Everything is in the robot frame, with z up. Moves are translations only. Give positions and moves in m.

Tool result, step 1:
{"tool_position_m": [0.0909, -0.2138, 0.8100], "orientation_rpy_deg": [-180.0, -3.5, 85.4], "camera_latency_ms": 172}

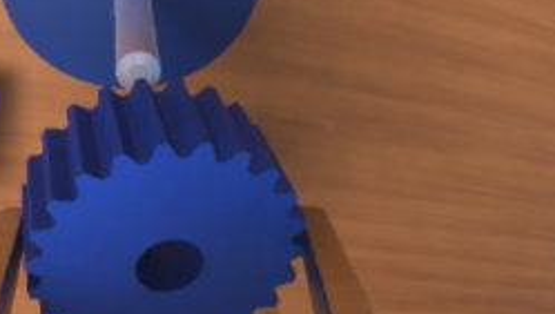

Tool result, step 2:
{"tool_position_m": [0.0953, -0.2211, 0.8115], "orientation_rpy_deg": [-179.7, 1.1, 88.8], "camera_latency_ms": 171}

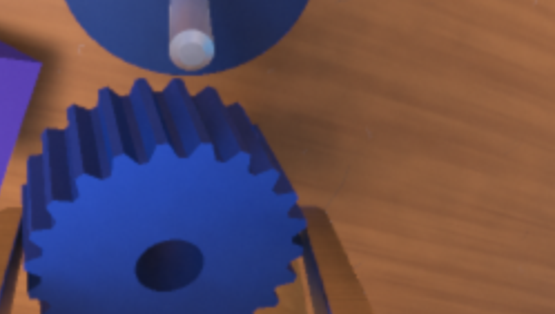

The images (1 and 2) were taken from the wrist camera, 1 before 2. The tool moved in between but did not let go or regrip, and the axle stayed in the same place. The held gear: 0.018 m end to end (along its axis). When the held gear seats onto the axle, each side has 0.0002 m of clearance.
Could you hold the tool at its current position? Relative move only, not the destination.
[0.0000, 0.0000, 0.0000]
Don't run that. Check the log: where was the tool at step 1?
[0.0909, -0.2138, 0.8100]
